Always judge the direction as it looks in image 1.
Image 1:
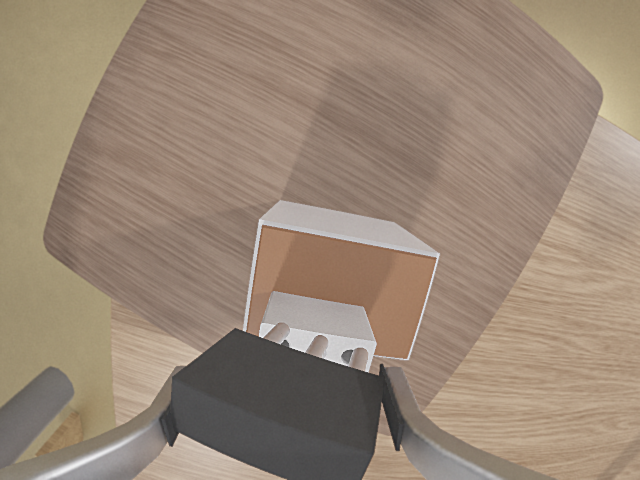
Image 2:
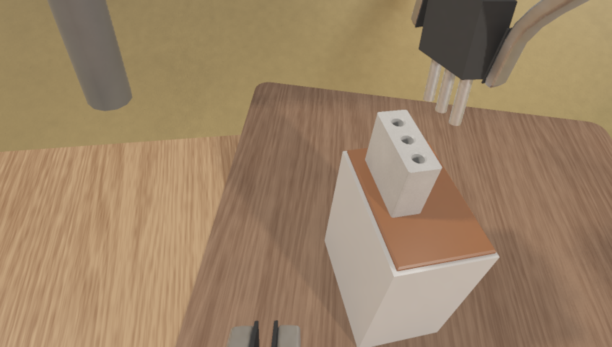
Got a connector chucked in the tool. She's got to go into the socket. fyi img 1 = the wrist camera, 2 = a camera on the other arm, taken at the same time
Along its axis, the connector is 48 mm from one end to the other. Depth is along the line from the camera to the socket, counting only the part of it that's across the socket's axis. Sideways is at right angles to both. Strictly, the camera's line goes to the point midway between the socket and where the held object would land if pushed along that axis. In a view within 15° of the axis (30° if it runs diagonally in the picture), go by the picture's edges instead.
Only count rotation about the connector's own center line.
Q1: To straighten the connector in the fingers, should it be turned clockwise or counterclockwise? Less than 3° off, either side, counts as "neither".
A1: counterclockwise
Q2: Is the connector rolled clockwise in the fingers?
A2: yes
